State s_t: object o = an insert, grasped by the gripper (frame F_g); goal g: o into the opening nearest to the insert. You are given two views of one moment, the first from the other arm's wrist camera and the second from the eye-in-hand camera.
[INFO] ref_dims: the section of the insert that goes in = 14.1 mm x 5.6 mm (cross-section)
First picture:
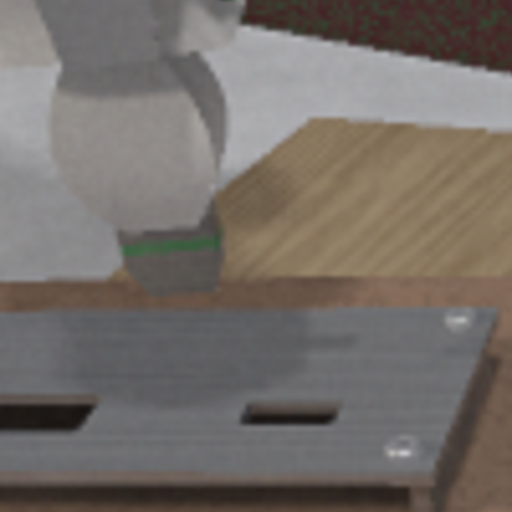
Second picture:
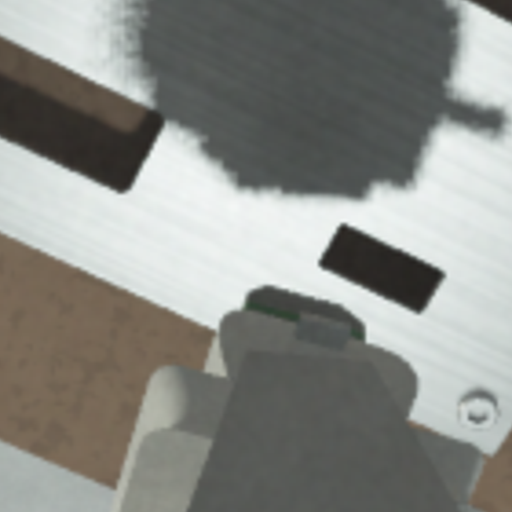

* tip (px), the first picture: (185, 288)
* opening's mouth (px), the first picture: (290, 412)
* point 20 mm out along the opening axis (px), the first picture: (262, 293)
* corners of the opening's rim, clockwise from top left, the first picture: (249, 401), (344, 400), (332, 424), (236, 424)
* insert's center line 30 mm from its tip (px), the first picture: (129, 86)
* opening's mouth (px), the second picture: (381, 269)
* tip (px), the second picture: (299, 307)
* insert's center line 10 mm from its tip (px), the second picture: (298, 350)
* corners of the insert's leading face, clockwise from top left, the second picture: (265, 283), (343, 304), (333, 331), (256, 310)
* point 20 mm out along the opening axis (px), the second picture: (387, 342)
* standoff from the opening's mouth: 21.0 mm
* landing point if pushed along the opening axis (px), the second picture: (300, 232)
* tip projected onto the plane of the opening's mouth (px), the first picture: (219, 413)

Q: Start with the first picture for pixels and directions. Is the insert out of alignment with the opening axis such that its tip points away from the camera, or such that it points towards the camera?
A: away

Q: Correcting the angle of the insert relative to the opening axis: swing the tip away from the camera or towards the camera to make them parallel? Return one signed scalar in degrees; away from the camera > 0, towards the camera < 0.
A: -2

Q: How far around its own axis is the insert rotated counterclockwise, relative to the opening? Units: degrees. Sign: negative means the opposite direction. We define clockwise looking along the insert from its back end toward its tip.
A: 10

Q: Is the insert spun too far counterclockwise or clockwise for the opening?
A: Counterclockwise

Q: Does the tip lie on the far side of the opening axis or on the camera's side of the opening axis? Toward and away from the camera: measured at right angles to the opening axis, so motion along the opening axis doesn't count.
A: far side

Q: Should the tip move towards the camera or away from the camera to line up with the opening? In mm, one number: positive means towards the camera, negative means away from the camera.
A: 4.4
